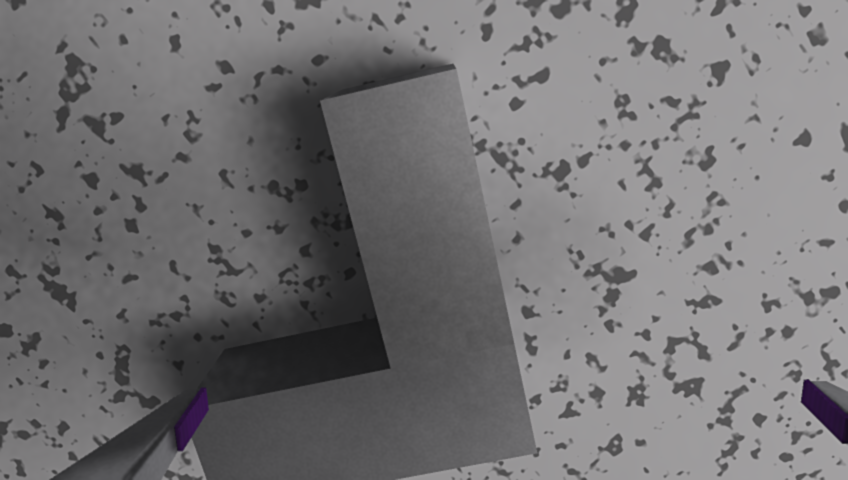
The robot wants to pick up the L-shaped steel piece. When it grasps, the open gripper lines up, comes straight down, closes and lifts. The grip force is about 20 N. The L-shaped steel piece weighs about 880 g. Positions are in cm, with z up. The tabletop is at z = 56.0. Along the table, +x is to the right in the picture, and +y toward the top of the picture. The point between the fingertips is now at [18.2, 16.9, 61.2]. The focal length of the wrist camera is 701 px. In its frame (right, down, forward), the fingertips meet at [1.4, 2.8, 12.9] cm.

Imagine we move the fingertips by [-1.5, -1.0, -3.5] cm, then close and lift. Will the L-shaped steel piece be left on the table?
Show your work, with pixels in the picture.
Open fingertips: [194, 365] and [655, 358]
Their height above the table: 1.7 cm
Way in: clear.
The fingers overlap it by 1.5 cm from their tips.
Width at the pads: 5.0 cm
Once gripped, the pads press on it about 20° from head-on.
Weight: about 880 g
Center of mass: [390, 318], 1.5 cm horizontally from the middle of where it's gripped
The pads can hold that.
Answer: No
